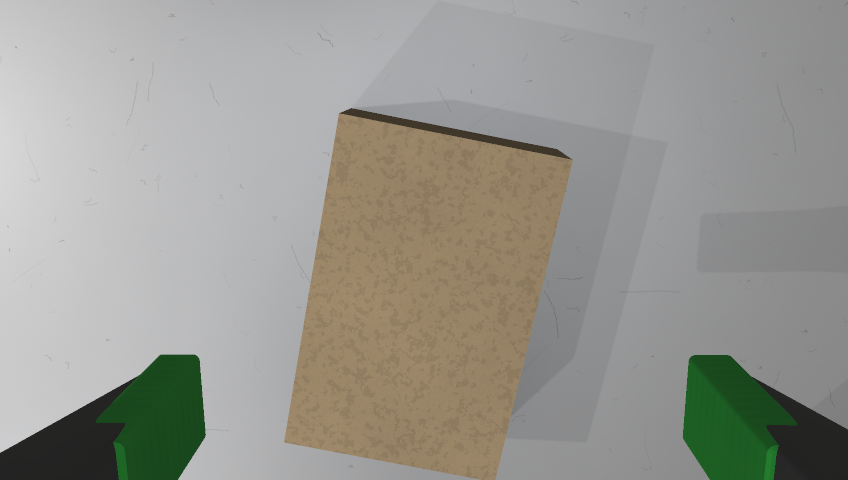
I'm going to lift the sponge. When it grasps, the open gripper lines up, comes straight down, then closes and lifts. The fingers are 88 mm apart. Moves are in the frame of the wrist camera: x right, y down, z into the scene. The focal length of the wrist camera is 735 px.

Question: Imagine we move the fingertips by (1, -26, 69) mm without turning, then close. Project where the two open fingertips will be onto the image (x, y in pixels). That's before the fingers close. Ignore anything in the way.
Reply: (281, 250) and (599, 249)

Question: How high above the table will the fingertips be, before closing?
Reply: 36 mm

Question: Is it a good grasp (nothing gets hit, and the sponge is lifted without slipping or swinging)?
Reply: No
